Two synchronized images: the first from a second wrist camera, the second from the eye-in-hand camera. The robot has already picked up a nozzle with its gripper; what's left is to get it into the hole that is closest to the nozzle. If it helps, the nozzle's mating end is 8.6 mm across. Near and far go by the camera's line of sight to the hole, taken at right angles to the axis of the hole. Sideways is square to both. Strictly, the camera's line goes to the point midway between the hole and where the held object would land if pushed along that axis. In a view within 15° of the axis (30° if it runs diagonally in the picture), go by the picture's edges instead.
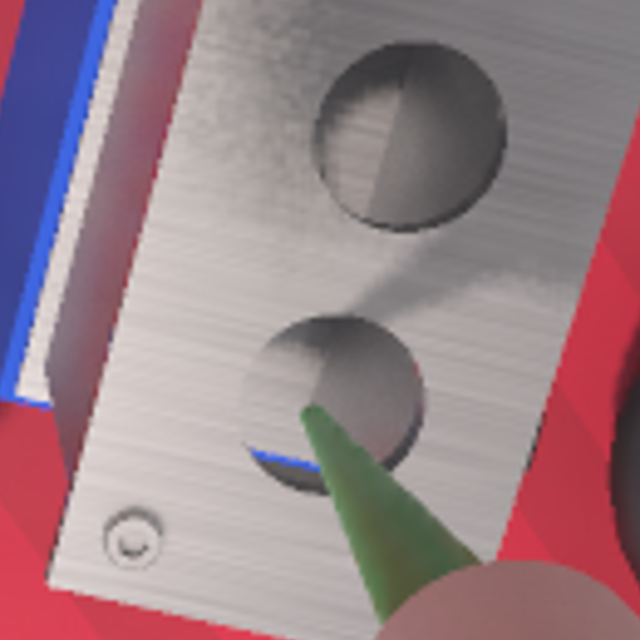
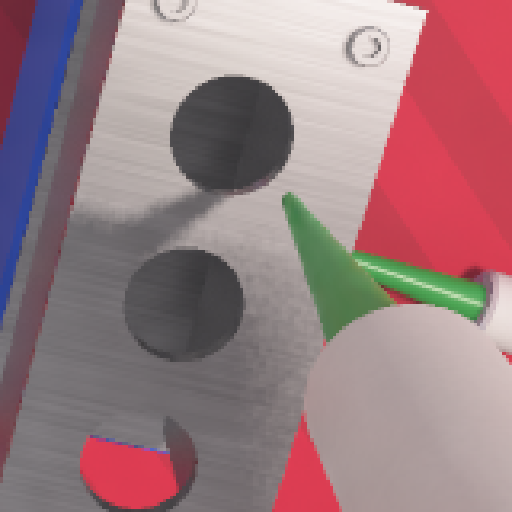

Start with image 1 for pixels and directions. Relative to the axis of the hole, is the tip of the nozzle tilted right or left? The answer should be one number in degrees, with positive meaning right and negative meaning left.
-2
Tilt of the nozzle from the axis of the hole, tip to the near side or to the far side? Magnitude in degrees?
far side, 1°
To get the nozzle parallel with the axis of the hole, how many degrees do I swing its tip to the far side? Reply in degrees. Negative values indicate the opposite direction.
-1
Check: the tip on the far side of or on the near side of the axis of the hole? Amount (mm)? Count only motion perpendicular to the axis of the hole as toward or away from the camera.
near side, 5 mm
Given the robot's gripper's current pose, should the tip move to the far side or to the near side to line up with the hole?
far side
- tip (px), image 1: (312, 416)
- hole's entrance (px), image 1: (331, 405)
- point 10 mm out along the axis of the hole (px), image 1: (356, 448)
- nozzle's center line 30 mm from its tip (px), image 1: (411, 564)
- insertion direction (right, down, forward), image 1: [0.00, -0.25, 0.97]
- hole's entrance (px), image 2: (232, 136)
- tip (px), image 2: (288, 200)
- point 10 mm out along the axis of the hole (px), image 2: (246, 157)
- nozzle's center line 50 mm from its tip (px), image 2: (405, 397)
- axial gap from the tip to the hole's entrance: 14 mm
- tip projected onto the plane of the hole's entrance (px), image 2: (265, 167)
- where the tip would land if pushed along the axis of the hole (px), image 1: (280, 358)
